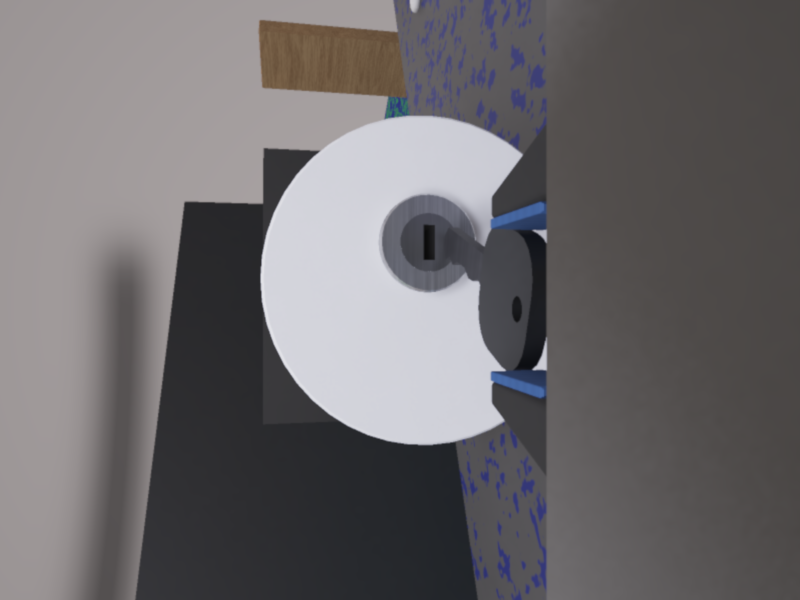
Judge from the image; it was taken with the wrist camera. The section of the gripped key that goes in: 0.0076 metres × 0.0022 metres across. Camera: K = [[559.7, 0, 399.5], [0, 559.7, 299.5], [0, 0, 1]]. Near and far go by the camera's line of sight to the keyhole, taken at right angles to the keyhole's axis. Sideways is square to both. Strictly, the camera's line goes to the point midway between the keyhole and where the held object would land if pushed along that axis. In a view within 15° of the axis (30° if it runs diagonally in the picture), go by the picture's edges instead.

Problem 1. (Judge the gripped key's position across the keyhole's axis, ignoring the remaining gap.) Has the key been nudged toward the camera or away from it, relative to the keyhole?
Away from it
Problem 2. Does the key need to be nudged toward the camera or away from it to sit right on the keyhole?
Toward it
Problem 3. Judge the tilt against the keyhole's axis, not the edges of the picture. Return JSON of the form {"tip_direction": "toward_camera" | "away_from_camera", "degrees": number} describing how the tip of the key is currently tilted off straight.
{"tip_direction": "away_from_camera", "degrees": 8.7}
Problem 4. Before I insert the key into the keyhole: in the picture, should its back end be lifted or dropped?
Lifted
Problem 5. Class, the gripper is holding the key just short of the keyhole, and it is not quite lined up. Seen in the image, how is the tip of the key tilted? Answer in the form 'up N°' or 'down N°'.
up 17.6°
